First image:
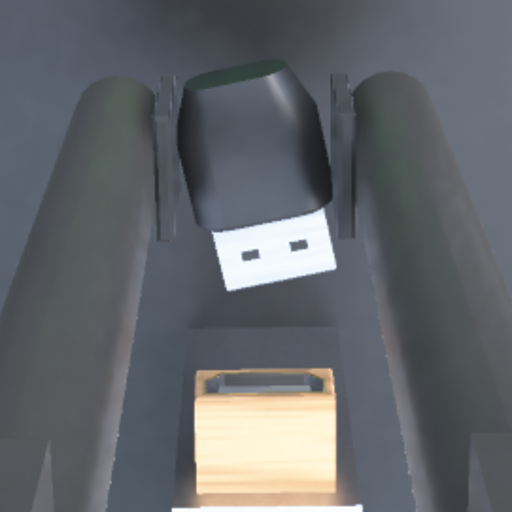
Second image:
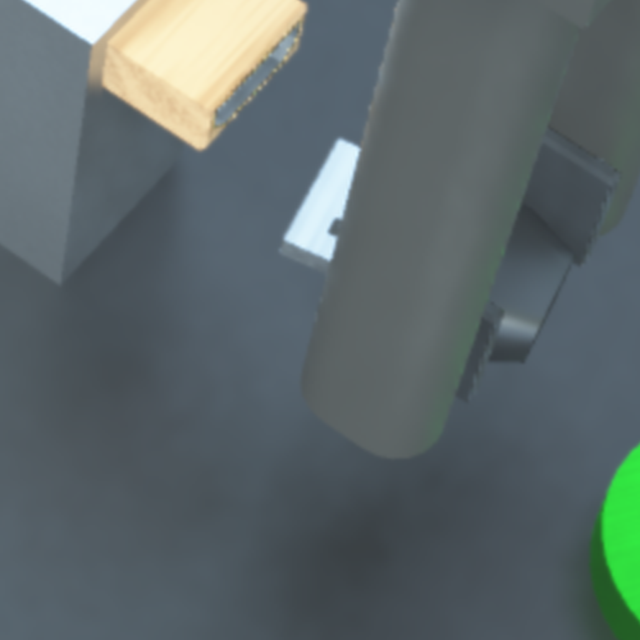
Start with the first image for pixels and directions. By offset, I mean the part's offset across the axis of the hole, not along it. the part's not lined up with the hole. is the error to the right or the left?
to the right
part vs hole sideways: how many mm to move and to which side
2.3 mm, left
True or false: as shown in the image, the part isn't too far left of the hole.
True
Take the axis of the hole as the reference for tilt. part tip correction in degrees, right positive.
-12
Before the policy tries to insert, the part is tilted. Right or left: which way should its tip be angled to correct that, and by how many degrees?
Left, 12 degrees
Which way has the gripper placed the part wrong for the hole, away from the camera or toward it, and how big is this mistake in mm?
Away from the camera, 10.0 mm.
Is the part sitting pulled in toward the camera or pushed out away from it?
Pushed out away from the camera, 10.0 mm.
